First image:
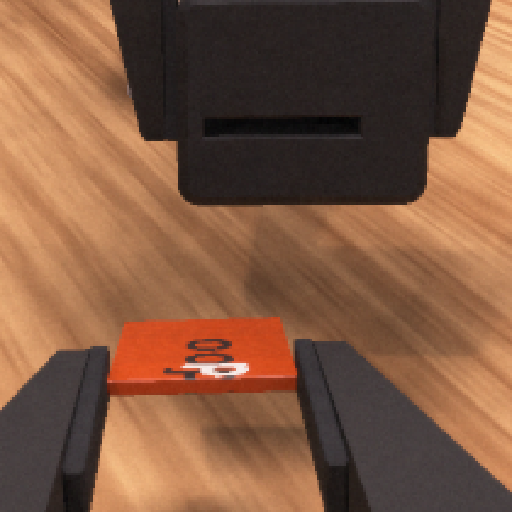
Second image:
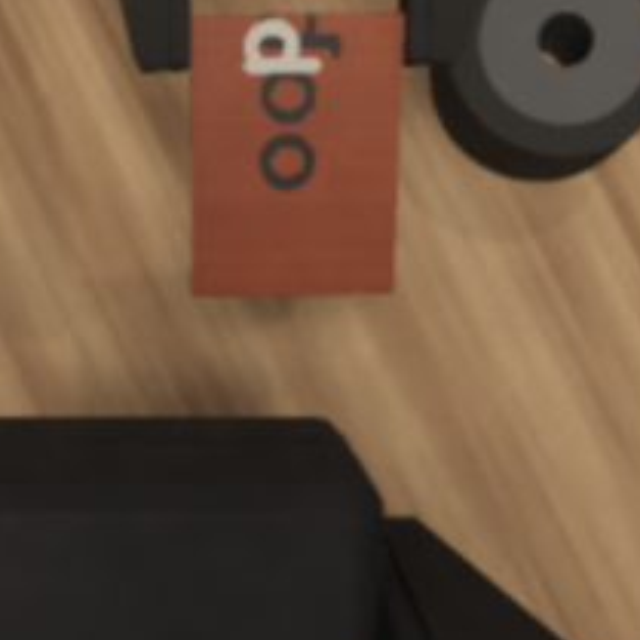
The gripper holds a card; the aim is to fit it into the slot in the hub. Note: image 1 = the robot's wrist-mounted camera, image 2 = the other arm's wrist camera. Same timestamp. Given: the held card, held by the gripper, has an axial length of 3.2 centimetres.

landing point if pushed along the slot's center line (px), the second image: [290, 386]

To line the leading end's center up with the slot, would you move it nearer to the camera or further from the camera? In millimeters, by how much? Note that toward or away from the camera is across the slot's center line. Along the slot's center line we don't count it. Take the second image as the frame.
30 mm nearer

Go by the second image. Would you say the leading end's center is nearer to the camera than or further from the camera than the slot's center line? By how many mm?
30 mm further
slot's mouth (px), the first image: [282, 127]
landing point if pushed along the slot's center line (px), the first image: [203, 304]
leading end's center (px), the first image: [202, 325]
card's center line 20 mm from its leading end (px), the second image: [294, 123]
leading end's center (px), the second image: [292, 294]

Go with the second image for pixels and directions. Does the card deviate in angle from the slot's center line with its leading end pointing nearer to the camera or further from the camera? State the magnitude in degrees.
5° further

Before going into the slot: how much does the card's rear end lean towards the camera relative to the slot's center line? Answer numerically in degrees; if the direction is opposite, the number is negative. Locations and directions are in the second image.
5
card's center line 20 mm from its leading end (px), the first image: [202, 360]
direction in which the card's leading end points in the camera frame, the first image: [0.02, -0.18, 0.98]
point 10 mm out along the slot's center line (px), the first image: [285, 136]
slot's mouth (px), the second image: [190, 438]
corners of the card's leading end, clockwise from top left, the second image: [191, 294], [390, 291], [393, 294], [192, 297]
